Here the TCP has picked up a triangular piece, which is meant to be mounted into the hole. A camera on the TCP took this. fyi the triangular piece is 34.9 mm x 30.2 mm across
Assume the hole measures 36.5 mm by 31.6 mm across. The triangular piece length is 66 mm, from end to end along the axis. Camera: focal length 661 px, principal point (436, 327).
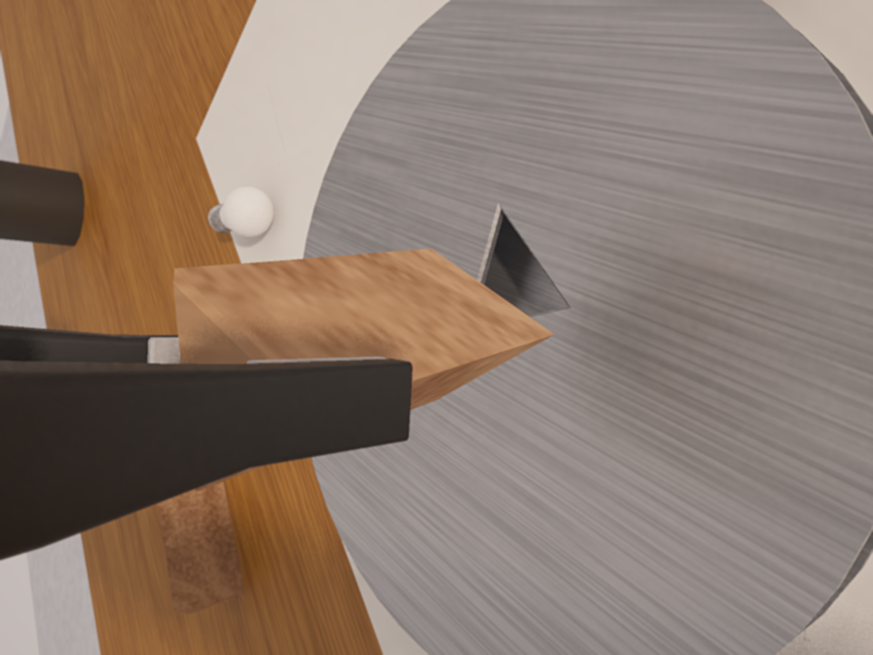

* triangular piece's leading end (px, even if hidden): (474, 327)
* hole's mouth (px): (507, 281)
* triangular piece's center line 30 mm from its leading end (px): (383, 350)
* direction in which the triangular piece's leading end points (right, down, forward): [0.60, -0.14, 0.79]
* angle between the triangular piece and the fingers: 13 degrees
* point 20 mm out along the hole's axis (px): (456, 276)
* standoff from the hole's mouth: 34 mm
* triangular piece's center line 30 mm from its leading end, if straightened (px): (364, 324)
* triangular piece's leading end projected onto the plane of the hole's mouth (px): (566, 329)
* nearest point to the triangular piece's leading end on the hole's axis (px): (415, 272)

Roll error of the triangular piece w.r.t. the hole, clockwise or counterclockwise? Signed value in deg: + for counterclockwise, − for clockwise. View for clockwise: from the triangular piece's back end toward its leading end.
16

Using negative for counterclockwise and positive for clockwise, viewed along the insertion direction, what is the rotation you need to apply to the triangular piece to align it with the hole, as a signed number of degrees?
+16°

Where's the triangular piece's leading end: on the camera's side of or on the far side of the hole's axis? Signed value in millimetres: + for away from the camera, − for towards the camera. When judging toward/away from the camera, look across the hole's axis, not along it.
-21

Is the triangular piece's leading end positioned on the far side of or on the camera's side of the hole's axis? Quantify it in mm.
camera's side, 21 mm

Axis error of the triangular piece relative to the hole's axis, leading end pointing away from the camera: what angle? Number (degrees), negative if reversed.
10

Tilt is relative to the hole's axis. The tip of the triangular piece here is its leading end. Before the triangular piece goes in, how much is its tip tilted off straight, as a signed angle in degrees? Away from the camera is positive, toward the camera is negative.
+10°

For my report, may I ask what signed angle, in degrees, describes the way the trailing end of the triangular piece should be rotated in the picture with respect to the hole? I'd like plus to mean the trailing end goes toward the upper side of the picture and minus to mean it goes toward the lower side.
+8°
